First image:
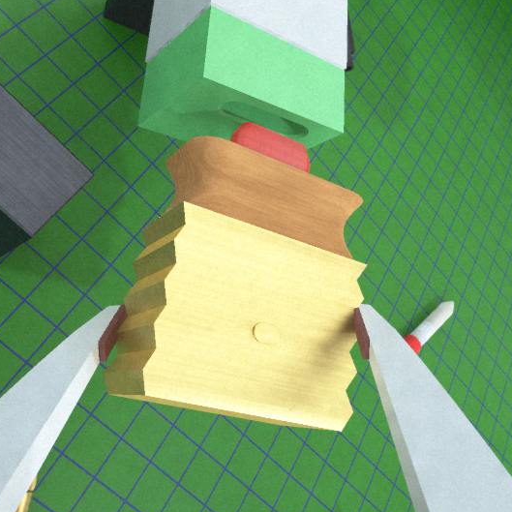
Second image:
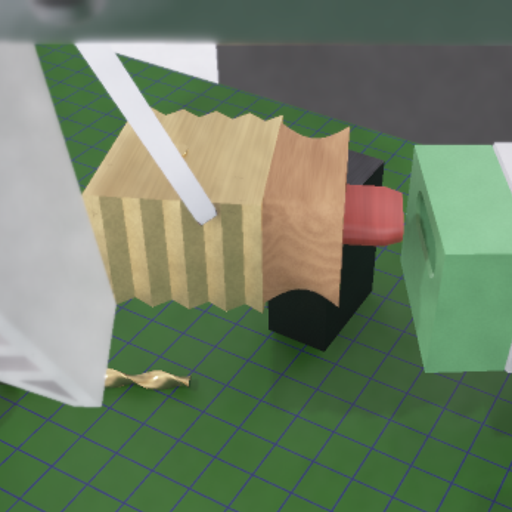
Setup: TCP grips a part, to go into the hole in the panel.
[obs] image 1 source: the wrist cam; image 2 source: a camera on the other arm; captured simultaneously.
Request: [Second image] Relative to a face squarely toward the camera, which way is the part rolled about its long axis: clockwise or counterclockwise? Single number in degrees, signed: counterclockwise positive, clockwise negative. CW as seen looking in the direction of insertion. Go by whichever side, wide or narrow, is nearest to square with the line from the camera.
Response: -28

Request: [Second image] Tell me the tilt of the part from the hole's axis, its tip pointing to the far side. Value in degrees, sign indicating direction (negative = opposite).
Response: -6

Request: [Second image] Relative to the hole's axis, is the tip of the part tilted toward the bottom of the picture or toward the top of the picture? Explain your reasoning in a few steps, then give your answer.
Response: Tip at (402, 216)
50 mm back along its center line: (228, 206)
If it were straight, that would be at (226, 218)
The difference has a component of 12.9 px toward the top of the picture
At about 3.6 px/mm, that's 12.9 / 3.6 = 3.6 mm
Its tail end leans asin(3.6 / 50) = 4° that way, so its tip points toward the bottom of the picture
So: Down

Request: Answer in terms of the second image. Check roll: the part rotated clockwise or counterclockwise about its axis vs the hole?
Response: Counterclockwise

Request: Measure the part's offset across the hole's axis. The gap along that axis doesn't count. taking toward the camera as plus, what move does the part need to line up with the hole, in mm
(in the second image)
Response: -3.5 mm

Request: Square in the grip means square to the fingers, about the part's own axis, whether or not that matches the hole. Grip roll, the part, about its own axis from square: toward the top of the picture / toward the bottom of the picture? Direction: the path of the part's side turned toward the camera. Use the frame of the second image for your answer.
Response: Down

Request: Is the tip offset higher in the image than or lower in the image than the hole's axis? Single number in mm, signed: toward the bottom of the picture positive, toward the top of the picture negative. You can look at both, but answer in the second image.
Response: -4.8

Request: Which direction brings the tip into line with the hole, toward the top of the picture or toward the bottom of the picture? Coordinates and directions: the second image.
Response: Down
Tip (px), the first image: (274, 136)
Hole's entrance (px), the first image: (264, 121)
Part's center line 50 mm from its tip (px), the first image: (246, 291)
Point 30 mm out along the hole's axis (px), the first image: (258, 208)
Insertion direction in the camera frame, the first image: [0.04, -0.94, 0.35]
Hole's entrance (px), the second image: (425, 233)
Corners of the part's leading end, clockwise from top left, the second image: (402, 189), (403, 227), (401, 245), (400, 206)
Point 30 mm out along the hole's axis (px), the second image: (323, 234)
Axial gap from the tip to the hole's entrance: 7.5 mm
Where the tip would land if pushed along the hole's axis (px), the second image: (427, 216)
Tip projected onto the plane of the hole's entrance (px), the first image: (275, 115)
